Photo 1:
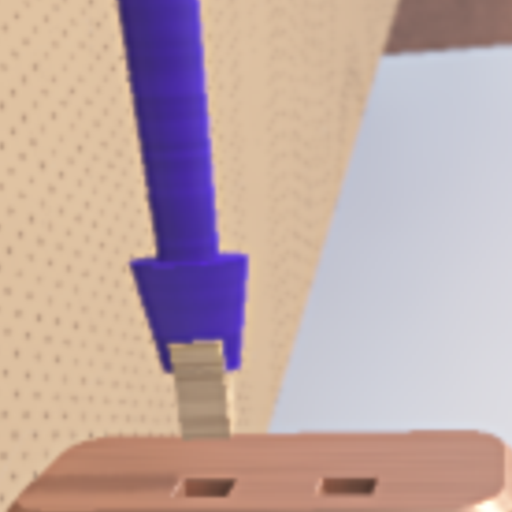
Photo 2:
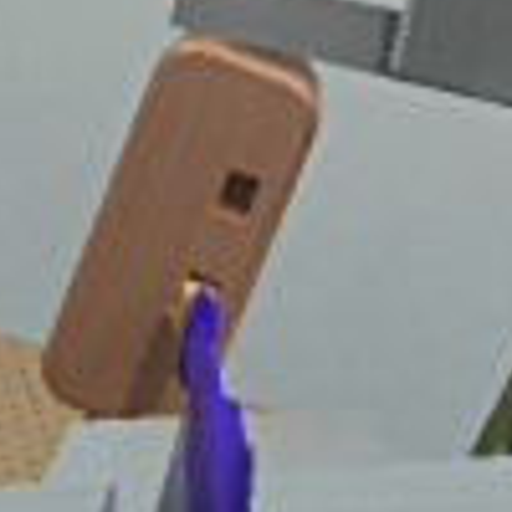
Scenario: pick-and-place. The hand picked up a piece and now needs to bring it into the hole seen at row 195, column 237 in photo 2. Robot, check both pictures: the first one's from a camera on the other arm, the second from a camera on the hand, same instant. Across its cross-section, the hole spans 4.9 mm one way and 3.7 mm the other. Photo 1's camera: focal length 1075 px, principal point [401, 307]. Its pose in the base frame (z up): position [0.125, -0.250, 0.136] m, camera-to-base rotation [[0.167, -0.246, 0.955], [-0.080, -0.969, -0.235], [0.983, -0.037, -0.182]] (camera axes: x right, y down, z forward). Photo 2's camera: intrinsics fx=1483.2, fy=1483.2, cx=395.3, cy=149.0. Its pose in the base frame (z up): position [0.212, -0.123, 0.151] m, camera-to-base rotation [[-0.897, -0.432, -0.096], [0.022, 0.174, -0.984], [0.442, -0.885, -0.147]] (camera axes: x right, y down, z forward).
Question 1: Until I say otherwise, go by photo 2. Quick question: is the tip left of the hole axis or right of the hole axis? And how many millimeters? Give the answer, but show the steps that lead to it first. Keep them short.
Tip at [193, 300], hole at [237, 195]
Gap along the axis ≈ 5.2 mm
Pushed straight in, it lands at [197, 289]
Its miss has a component of 41.9 px left
Scale that way ≈ 8.89 px/mm
Offset = 41.9 / 8.89 = 4.7 mm
So: Left, 4.7 mm
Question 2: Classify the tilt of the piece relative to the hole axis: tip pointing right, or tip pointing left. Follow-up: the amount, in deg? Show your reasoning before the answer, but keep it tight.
Tip at [193, 300]
50 mm back along its center line: [213, 477]
If it were straight, that would be at [135, 469]
The difference has a component of 77.3 px right
At about 13.06 px/mm, that's 77.3 / 13.06 = 5.9 mm
Its back end leans asin(5.9 / 50) = 7° that way, so its tip points left
So: Left, 7 degrees
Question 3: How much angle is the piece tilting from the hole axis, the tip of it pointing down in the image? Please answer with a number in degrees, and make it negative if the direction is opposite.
-1
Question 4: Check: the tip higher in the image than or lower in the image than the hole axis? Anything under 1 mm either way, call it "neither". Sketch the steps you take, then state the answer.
Tip at [193, 300], hole at [237, 195]
Gap along the axis ≈ 5.2 mm
Pushed straight in, it lands at [197, 289]
Its miss has a component of 93.6 px down in the image
Scale that way ≈ 8.65 px/mm
Offset = 93.6 / 8.65 = 10.8 mm
So: Lower
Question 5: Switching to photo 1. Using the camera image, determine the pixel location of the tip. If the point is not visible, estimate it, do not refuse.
[209, 431]
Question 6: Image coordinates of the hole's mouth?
[346, 485]
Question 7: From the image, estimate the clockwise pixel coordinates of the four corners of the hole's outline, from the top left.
[322, 477], [376, 476], [371, 494], [315, 495]
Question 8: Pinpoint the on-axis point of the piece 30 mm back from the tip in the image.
[167, 83]
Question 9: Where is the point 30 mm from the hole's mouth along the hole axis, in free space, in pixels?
[319, 137]
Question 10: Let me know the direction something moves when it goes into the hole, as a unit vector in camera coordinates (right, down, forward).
[0.06, 0.97, 0.25]
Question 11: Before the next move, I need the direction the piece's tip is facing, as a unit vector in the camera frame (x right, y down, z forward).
[0.04, 0.93, 0.37]
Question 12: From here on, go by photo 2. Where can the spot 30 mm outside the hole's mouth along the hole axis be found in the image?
[218, 256]
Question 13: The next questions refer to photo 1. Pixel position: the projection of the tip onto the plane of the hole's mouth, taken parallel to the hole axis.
[215, 486]
